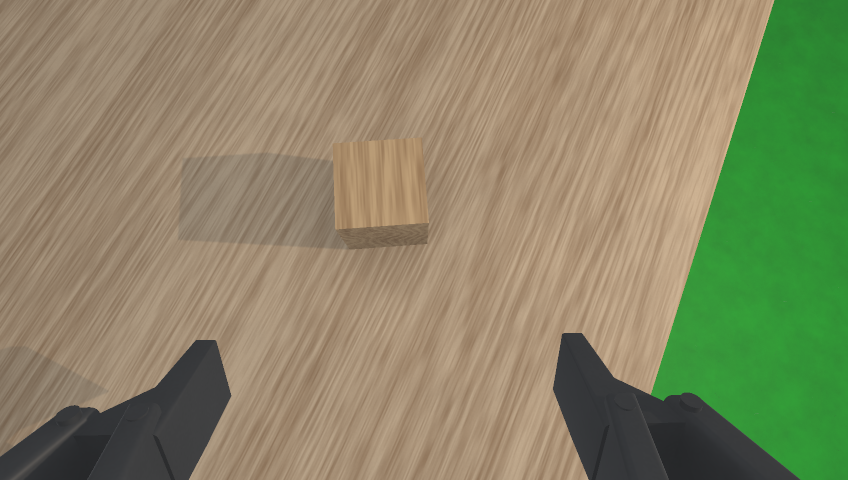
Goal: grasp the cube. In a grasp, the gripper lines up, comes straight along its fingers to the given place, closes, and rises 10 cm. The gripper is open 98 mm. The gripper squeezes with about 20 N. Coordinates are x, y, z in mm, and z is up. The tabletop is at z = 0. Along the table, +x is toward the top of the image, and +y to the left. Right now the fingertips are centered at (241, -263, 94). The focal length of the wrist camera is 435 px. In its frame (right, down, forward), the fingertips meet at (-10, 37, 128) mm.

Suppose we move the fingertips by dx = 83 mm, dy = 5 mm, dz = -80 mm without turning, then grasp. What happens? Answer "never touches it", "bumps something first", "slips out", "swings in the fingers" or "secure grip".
secure grip

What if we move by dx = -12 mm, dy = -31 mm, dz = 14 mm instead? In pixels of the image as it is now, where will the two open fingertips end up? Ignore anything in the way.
(315, 422) and (695, 414)
